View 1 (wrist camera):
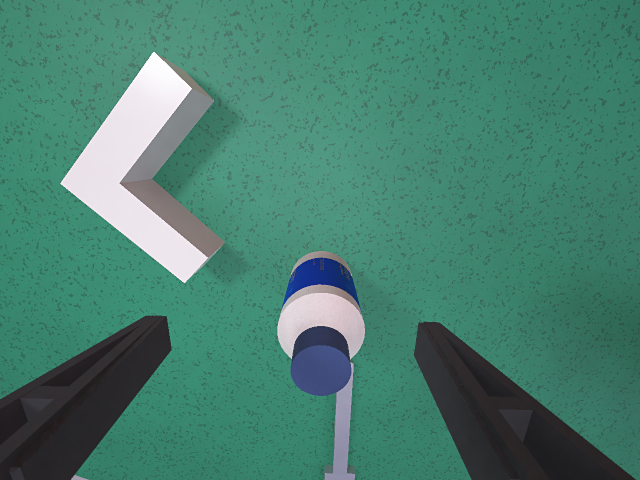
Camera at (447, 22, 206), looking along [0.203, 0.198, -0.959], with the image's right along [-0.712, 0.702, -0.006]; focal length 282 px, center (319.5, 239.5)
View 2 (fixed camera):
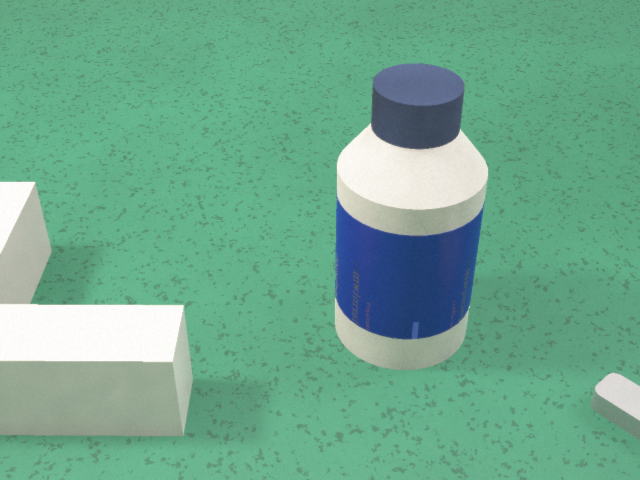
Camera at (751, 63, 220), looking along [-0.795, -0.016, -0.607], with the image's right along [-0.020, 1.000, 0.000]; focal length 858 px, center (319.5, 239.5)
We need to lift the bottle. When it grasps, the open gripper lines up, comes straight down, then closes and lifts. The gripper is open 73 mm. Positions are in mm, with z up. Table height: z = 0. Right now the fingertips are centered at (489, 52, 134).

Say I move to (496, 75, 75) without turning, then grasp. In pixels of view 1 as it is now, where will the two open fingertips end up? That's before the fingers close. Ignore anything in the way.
(256, 300) and (397, 303)

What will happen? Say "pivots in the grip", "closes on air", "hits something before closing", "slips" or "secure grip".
slips
